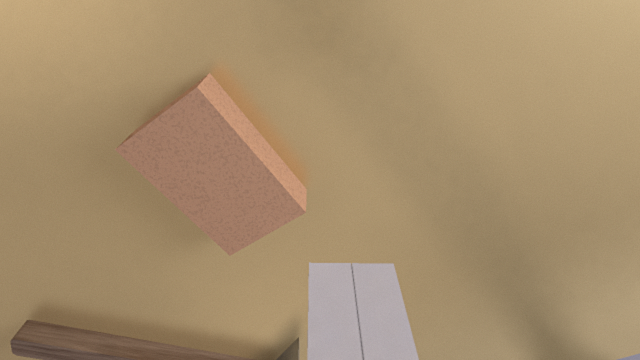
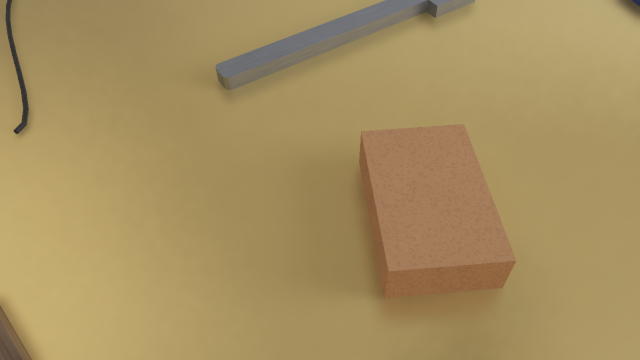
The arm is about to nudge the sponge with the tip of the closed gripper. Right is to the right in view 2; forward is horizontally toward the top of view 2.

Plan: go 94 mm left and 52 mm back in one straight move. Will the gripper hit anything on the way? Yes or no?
No
